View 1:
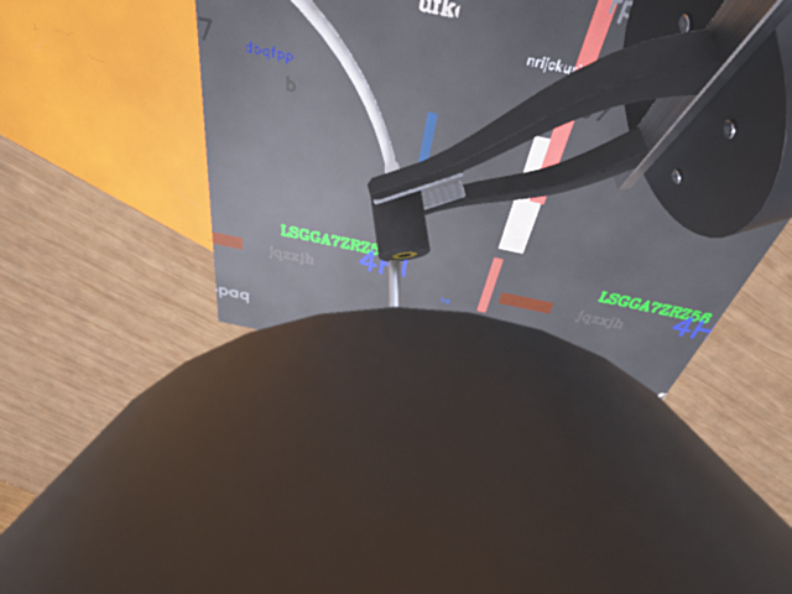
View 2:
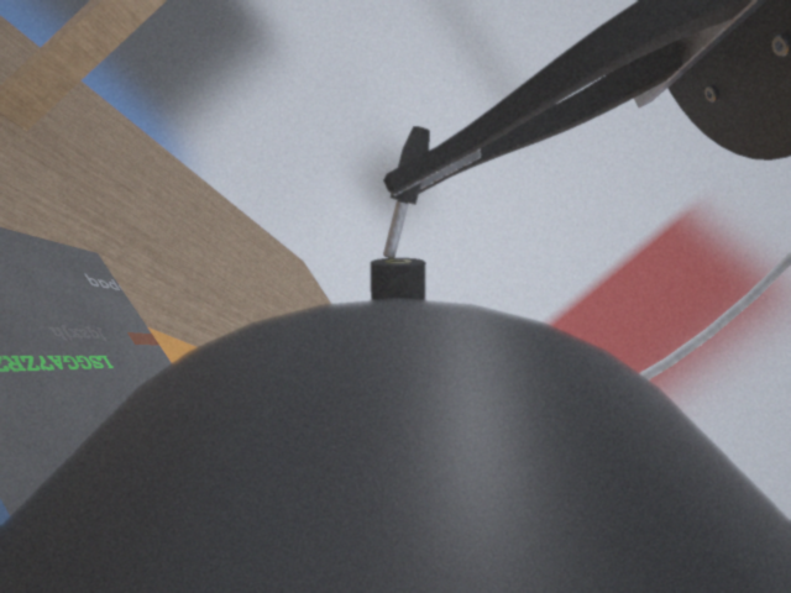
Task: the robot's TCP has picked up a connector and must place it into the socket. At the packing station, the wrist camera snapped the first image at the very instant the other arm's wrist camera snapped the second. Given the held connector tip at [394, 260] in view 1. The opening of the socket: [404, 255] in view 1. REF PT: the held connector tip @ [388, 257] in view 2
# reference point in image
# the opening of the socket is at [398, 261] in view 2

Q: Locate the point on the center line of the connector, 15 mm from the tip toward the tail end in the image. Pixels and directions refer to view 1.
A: [394, 302]
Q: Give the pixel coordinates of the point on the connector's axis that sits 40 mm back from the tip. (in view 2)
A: [421, 129]
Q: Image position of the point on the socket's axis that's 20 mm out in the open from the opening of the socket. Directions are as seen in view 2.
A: [397, 194]
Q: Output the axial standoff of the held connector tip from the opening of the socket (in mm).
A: 0.5 mm
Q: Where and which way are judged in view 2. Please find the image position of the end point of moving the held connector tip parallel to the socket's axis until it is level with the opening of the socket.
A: [388, 259]
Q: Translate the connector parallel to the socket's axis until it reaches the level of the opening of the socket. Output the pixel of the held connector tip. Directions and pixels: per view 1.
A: [394, 259]
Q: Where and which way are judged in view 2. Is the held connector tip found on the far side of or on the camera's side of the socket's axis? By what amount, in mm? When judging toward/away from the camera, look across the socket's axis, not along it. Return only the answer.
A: Far side, 4.0 mm
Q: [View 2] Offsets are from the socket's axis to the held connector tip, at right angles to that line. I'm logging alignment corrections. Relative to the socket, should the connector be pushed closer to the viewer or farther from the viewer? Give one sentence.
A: It should be pushed closer to the viewer.
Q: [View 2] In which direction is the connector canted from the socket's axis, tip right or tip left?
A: Left
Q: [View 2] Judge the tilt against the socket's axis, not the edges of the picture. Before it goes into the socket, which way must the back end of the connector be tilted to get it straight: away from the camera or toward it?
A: The back end must be tilted 5° toward the camera.
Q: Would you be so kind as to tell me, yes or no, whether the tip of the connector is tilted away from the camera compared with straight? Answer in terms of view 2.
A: No
